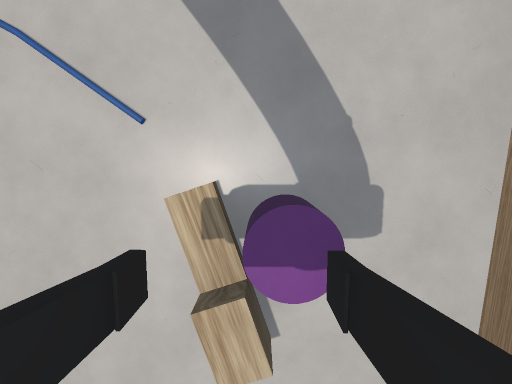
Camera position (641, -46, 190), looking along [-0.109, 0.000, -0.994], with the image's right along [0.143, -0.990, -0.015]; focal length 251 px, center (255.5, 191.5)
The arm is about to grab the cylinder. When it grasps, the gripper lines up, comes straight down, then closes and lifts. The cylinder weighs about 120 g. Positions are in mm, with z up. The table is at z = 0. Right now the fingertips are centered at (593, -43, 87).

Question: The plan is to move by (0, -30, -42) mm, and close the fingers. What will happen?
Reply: It's held firmly, and lifts cleanly.

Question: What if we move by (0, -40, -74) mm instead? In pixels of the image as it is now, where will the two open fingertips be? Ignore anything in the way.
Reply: (247, 237) and (355, 238)

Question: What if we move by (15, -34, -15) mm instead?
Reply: (232, 240) and (393, 241)
